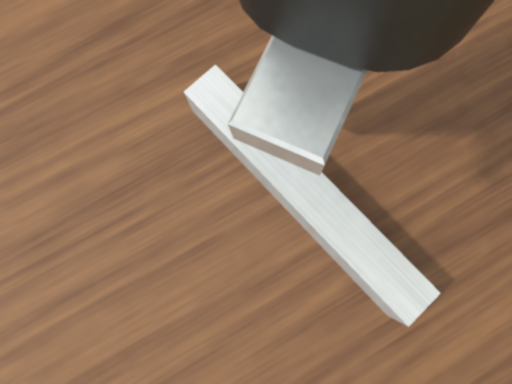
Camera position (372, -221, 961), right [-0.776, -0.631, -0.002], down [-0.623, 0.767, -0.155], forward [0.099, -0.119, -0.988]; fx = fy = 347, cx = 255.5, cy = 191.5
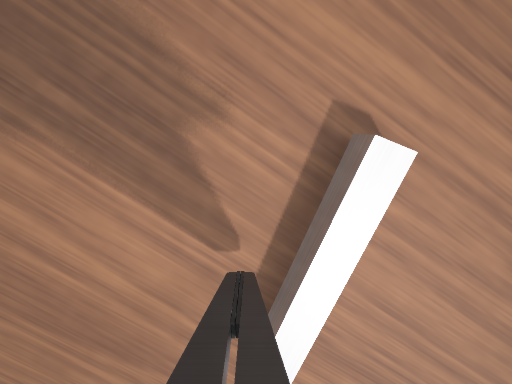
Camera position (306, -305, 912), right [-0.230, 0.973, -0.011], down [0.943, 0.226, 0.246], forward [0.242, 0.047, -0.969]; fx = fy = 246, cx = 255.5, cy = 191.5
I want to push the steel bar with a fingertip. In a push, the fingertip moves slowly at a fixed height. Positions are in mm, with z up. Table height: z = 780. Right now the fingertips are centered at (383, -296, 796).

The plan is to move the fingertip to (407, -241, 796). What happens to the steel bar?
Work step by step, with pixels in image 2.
The push goes from (241, 276) to (326, 334).
In image 2, it goes mostly right.
The center of mass is at (317, 269). Projected to the push's height, it's at (319, 273).
The push's line passes below the center of mass.
Pushing right, below the center of mass, turns it counterclockwise.
Answer: It slides, and turns counterclockwise by about 30° (seen from above).
